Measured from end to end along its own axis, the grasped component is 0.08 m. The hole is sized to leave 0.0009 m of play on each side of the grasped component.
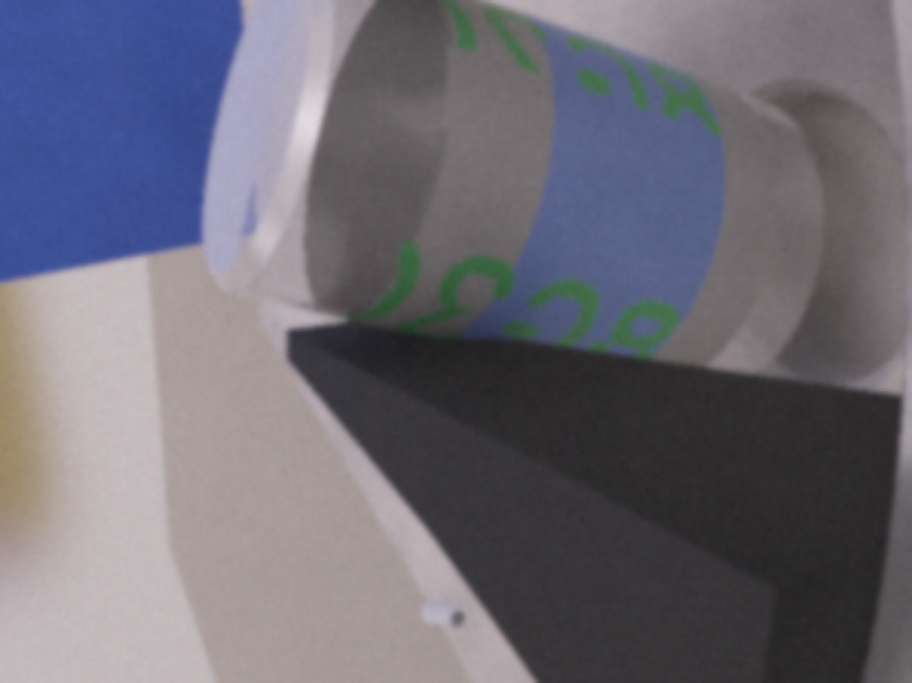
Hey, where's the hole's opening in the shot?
(805,243)
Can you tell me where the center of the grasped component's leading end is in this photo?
(731,251)
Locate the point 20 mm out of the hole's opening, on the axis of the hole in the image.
(725,274)
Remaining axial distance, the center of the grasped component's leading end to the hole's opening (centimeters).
1.50 cm
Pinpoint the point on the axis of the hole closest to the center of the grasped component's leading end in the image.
(746,265)
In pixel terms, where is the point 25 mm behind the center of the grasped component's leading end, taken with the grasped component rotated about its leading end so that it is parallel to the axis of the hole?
(614,291)
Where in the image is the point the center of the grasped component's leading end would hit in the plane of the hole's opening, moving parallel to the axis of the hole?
(789,229)
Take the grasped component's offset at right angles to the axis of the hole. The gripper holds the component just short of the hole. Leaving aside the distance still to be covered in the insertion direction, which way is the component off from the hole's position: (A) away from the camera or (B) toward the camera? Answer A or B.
A
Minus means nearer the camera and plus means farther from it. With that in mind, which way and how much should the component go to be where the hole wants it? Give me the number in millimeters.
-2.5 mm
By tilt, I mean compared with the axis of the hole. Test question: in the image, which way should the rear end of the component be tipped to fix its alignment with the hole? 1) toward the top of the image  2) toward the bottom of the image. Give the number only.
2
